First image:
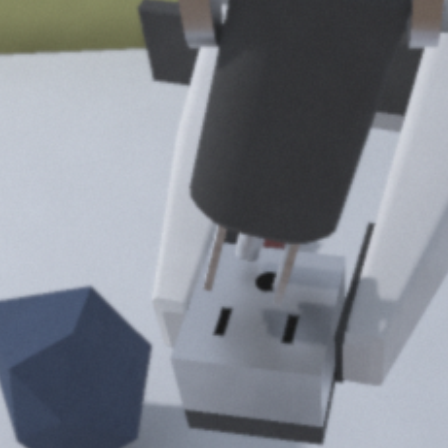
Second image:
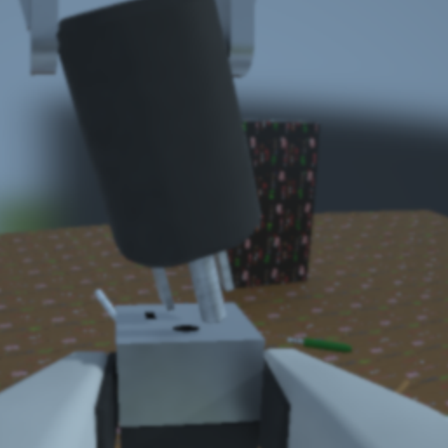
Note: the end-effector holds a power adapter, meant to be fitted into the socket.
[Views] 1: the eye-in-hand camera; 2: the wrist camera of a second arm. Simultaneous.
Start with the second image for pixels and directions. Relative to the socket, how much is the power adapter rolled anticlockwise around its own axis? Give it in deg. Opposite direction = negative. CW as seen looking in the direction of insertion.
9

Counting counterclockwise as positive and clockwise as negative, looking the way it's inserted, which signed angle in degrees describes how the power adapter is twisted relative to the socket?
9°

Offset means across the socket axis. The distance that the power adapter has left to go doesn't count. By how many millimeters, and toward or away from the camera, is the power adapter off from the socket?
3 mm toward the camera.

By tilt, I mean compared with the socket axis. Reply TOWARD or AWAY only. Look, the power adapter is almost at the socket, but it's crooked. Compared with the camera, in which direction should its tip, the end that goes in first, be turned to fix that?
TOWARD

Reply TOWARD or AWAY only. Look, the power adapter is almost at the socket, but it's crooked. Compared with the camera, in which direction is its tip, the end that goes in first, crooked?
AWAY

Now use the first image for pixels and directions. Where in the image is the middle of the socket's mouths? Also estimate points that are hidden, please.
(262, 304)

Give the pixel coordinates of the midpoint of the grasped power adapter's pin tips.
(244, 273)

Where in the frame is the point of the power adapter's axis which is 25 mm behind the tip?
(276, 158)

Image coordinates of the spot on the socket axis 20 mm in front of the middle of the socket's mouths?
(253, 228)

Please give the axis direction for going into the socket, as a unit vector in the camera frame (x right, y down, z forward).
[0.00, 0.65, 0.76]

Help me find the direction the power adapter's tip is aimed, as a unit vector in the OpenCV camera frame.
[-0.28, 0.77, 0.57]

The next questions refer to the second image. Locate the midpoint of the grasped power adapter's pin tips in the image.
(204, 305)

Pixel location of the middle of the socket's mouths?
(182, 320)

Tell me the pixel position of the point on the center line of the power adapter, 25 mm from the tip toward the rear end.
(176, 189)

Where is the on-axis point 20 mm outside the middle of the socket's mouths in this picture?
(182, 223)

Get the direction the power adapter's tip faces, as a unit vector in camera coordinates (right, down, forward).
[0.24, 0.83, 0.50]

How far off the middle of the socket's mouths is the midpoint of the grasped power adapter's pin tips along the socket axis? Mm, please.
4 mm

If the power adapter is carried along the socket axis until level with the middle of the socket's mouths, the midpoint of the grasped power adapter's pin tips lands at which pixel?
(204, 325)

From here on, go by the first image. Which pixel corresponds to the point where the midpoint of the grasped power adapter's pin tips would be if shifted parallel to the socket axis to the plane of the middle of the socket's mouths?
(246, 287)

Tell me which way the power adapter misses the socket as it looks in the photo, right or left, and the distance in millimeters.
Left, 3 millimeters

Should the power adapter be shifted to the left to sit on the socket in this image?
No
